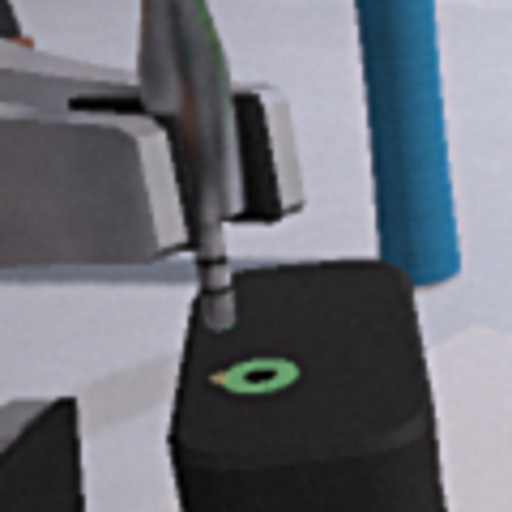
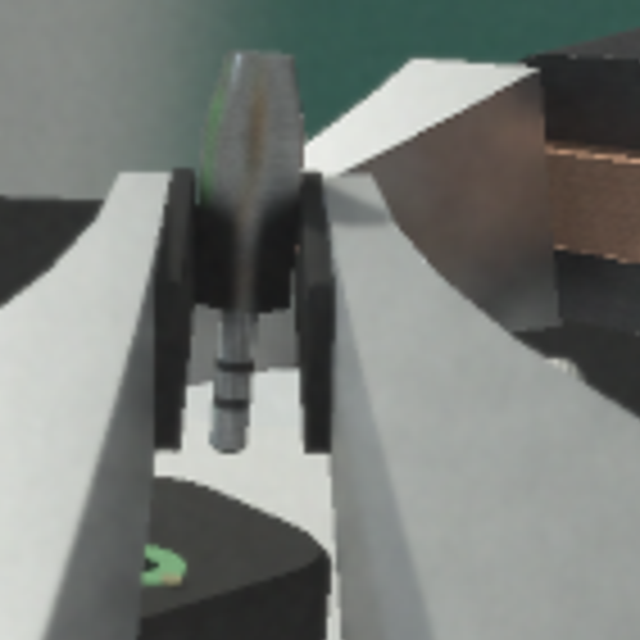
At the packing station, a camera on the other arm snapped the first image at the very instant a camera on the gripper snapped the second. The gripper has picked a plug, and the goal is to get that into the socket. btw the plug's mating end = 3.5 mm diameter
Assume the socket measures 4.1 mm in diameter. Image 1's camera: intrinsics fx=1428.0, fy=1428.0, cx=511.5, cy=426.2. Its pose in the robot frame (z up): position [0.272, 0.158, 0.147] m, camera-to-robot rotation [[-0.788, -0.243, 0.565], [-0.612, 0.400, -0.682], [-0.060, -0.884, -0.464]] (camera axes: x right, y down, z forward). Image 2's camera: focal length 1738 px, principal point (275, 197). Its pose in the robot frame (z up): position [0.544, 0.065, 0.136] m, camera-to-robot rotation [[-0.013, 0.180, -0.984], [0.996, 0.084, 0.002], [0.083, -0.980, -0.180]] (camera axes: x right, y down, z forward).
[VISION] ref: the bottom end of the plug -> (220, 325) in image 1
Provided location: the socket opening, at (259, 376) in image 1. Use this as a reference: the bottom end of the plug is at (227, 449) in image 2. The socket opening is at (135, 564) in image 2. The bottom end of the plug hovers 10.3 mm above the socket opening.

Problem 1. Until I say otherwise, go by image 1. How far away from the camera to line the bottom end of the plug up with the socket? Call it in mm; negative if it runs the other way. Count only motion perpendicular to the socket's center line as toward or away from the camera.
7.5

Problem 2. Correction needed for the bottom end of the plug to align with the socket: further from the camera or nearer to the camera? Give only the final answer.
further

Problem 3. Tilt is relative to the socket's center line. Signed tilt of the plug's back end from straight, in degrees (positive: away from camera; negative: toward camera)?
-2°

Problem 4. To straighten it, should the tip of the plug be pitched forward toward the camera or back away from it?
The tip should be pitched forward toward the camera.
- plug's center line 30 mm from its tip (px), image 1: (181, 59)
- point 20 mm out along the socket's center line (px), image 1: (235, 218)
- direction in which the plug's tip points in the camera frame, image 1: [0.04, 0.87, 0.48]
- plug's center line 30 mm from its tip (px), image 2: (254, 126)
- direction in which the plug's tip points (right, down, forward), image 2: [-0.09, 0.99, 0.15]
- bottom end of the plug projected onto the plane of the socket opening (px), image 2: (218, 555)
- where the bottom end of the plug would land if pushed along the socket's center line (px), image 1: (234, 407)
